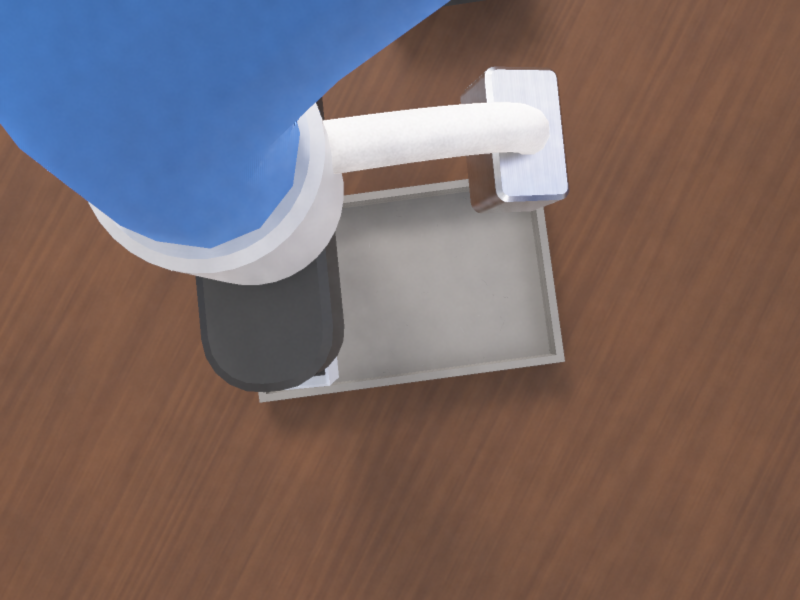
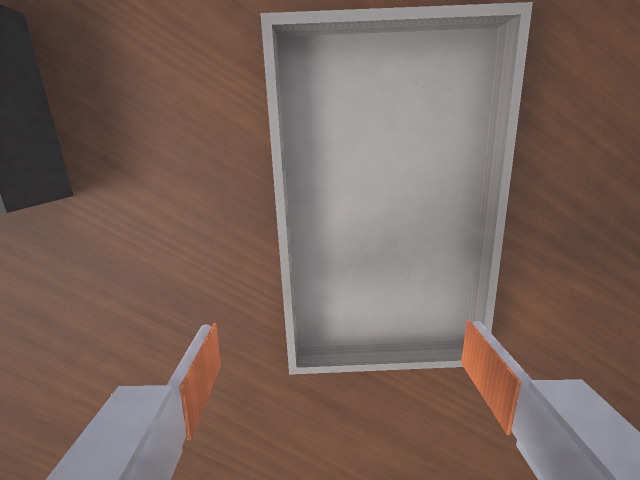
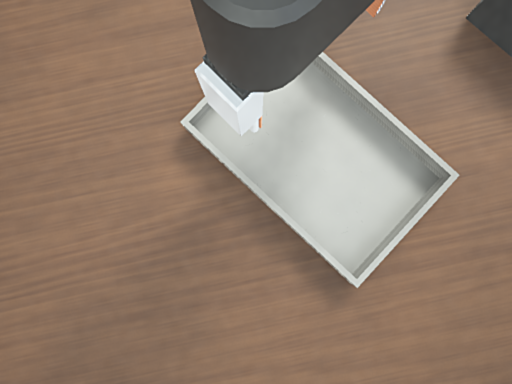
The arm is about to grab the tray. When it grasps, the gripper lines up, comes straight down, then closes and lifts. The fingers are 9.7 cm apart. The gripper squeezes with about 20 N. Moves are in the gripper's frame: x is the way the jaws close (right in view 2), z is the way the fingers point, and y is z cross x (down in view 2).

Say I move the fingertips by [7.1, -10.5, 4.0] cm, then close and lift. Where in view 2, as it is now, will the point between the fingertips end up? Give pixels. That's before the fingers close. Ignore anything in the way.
[508, 67]

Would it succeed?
Yes
